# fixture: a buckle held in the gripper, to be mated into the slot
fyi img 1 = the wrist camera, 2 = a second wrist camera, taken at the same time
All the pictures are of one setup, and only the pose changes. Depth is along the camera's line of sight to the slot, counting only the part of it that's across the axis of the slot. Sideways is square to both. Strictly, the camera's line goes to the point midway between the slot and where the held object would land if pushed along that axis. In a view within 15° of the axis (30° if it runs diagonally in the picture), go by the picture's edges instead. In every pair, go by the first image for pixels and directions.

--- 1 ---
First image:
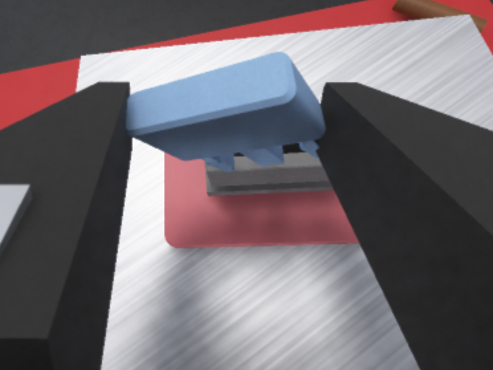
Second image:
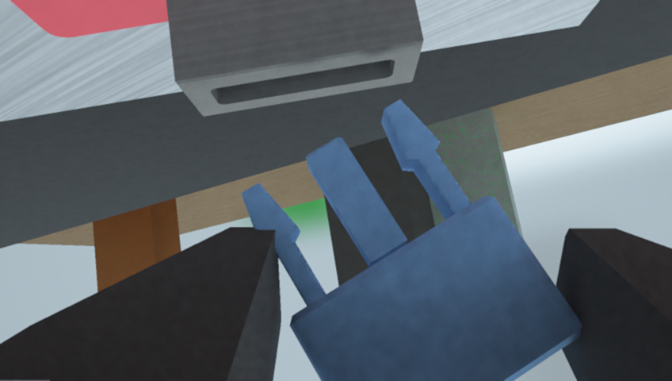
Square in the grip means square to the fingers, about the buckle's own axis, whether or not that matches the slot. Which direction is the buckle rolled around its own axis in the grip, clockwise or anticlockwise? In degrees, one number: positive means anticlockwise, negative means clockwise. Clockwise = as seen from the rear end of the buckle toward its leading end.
0.3
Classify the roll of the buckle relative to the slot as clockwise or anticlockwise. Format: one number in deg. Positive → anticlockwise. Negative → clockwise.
-1.1
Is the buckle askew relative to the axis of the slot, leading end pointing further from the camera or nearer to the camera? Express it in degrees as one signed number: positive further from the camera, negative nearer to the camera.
7.5
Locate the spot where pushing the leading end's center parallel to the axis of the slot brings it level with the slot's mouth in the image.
(268, 167)

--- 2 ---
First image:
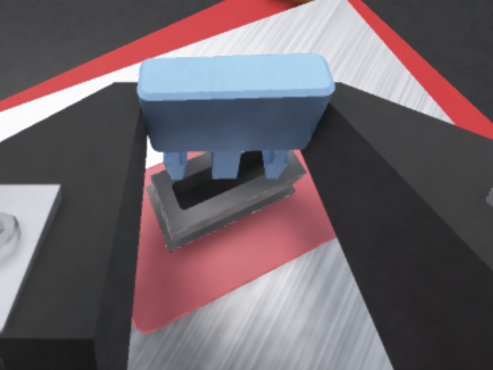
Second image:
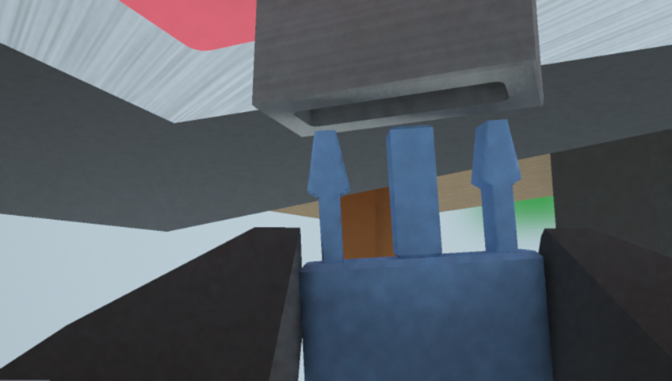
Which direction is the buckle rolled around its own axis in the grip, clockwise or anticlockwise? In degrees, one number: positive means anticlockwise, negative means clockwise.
-0.2
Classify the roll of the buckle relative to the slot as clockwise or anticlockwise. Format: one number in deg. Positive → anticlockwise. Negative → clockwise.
-23.1
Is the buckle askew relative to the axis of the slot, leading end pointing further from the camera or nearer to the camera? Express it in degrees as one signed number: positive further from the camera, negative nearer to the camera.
-5.2
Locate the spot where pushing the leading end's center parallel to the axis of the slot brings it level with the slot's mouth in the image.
(221, 169)

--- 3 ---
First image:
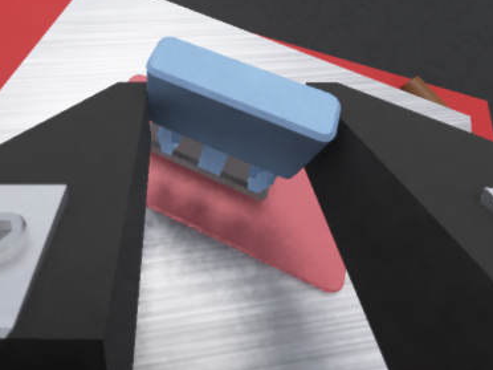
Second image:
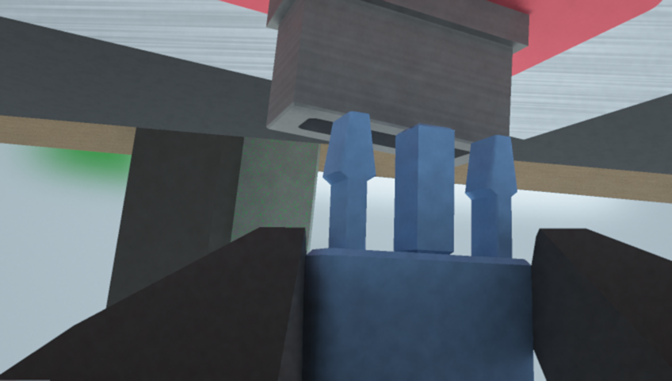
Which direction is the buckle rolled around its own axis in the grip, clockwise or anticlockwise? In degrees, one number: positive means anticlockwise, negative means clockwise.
-23.3
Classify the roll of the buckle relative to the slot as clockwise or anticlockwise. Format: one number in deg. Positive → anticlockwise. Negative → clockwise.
-0.7
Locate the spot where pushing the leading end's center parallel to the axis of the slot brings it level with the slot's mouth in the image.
(211, 161)

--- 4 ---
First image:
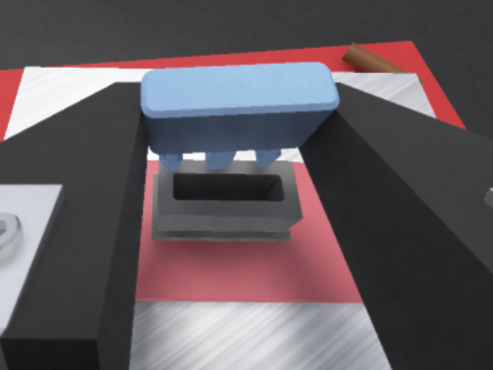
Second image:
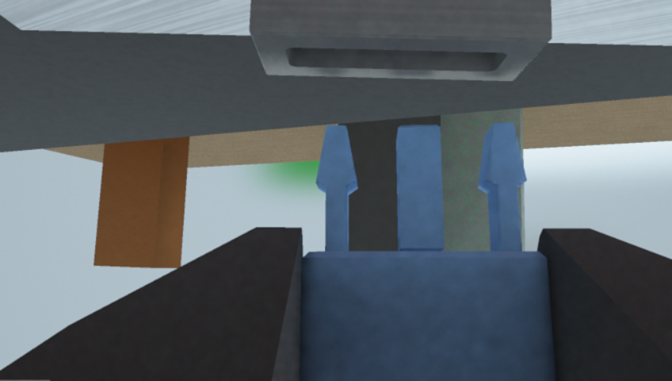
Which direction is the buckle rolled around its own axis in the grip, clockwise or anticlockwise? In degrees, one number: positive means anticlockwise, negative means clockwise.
3.1
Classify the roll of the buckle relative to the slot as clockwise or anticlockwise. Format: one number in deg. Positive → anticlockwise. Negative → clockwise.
3.1
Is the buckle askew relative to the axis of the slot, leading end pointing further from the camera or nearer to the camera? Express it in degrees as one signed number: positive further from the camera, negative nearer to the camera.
4.0
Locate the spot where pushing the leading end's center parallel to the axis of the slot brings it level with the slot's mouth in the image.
(212, 168)

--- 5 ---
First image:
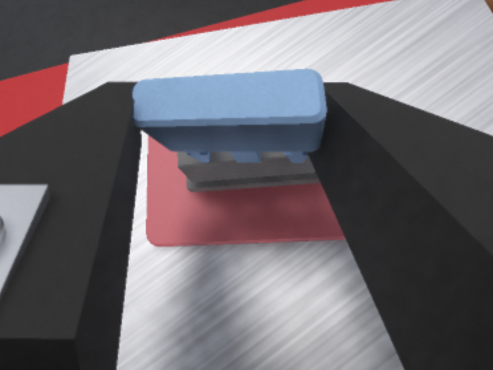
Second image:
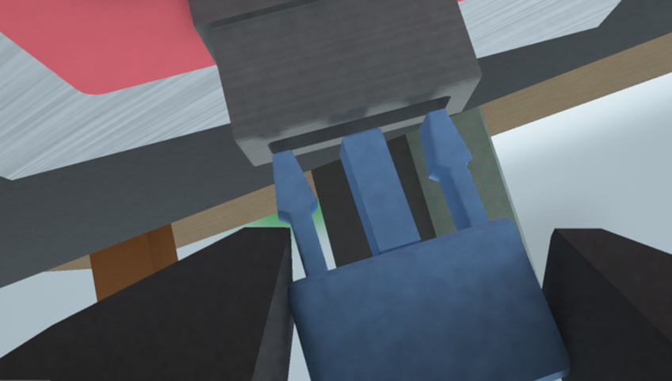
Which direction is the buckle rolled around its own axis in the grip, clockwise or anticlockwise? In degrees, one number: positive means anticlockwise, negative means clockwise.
-3.7
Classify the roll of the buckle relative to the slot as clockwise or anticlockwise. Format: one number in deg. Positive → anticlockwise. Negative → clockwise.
-6.2
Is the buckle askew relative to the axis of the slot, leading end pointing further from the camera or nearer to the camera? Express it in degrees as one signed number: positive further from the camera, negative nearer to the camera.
3.8
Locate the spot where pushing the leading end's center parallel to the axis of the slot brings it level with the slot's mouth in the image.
(250, 154)

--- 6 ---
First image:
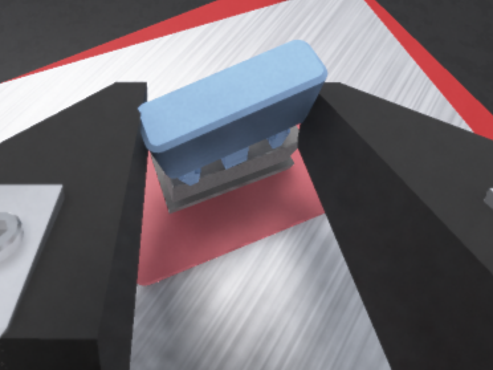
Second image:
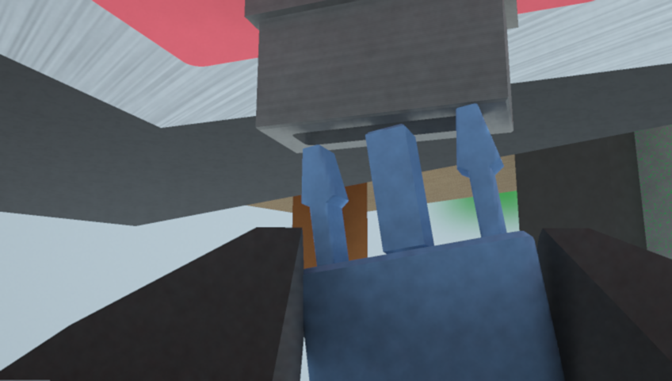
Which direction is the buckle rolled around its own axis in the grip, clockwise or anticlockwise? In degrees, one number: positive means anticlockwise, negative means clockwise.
21.9
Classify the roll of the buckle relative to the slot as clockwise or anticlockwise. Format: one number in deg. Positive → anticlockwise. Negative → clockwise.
2.1
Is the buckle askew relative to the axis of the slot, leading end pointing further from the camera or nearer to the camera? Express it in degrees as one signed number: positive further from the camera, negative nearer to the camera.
5.3
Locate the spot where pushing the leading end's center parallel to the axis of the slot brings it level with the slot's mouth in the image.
(229, 156)
